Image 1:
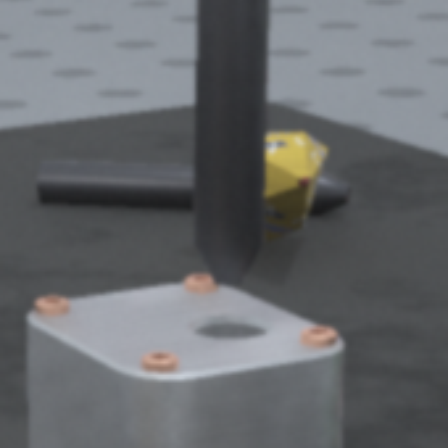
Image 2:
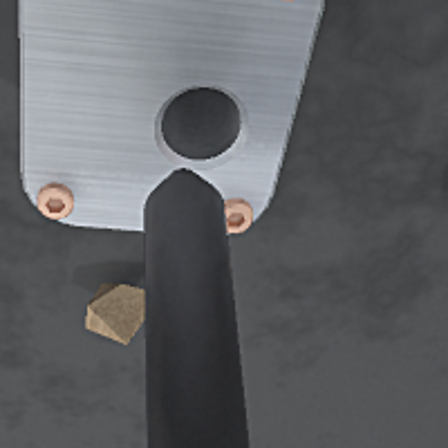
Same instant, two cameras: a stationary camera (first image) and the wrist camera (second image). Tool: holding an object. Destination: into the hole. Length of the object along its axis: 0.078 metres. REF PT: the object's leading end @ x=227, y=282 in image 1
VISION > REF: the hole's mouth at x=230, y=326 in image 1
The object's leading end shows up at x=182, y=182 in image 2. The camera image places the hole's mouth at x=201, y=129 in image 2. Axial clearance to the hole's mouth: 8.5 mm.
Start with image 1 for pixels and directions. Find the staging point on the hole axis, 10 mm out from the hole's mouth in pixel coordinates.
x=231, y=267
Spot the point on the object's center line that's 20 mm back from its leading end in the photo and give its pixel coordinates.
x=230, y=159
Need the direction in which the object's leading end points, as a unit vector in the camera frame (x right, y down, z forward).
[0.04, 0.94, 0.34]
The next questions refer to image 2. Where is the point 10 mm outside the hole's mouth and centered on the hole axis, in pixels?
x=205, y=170
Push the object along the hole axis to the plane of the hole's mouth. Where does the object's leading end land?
x=180, y=147
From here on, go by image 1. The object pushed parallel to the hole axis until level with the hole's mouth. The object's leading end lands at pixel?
x=226, y=334
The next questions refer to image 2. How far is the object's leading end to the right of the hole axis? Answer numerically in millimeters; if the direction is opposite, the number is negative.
-3
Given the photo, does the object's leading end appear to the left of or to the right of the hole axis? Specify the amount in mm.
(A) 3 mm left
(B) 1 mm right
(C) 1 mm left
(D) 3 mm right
A
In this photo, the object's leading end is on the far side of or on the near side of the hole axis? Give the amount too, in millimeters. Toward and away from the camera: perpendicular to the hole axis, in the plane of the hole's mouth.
3 mm to the far side
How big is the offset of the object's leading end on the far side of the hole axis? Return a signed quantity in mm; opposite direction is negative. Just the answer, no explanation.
3
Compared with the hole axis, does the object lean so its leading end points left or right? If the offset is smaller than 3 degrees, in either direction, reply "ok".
ok
